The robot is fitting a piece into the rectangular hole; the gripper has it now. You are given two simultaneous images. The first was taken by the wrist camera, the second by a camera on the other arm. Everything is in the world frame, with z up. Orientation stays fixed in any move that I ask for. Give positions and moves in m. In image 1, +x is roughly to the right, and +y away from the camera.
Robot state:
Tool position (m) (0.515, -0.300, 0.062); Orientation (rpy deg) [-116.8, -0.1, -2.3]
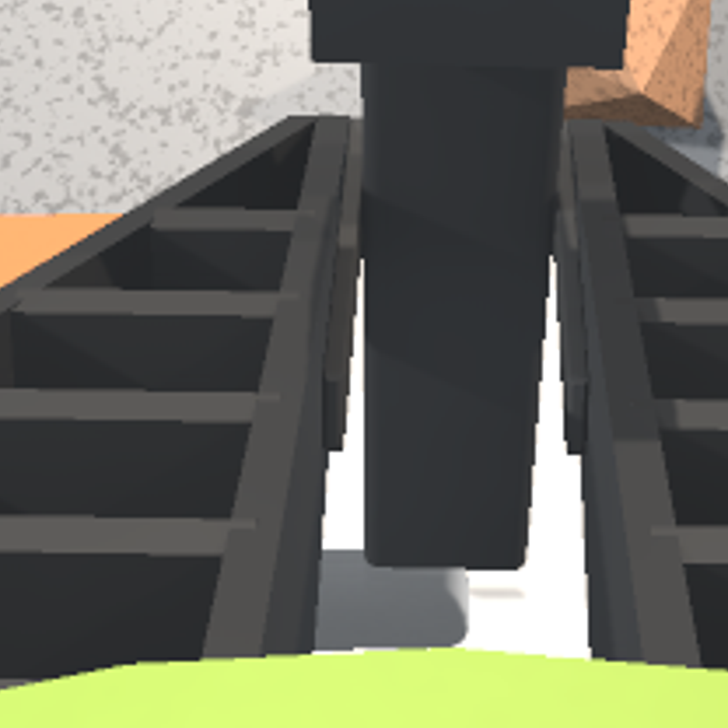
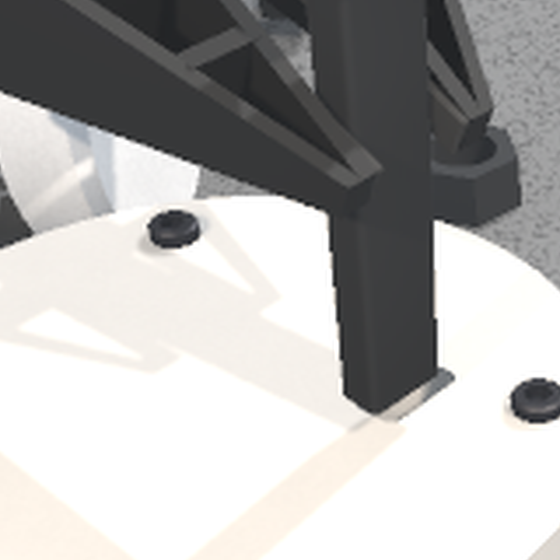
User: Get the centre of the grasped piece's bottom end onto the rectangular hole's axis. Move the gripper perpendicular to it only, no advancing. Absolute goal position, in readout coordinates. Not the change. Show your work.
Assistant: Now at (0.515, -0.300, 0.062)
Move by (-0.004, -0.002, 0.000)
x: 0.515 - 0.004 = 0.511
y: -0.300 - 0.002 = -0.302
z: 0.062 + 0.000 = 0.062
So: (0.511, -0.302, 0.062)
